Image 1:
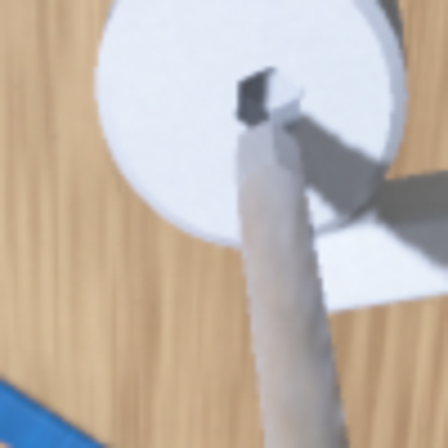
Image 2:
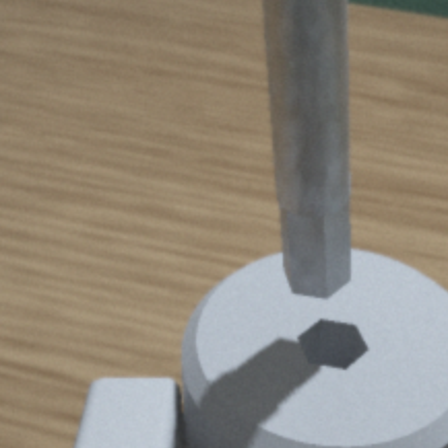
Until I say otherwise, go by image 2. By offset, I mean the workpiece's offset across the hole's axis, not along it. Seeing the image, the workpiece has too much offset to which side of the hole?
The left
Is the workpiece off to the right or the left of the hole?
It's off to the left.
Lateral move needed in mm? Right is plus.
1.8 mm
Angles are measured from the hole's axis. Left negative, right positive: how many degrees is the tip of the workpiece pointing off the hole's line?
3°
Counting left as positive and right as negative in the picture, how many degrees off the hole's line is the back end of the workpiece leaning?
3°
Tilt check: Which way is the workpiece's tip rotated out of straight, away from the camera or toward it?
The tip is rotated 5° away from the camera.
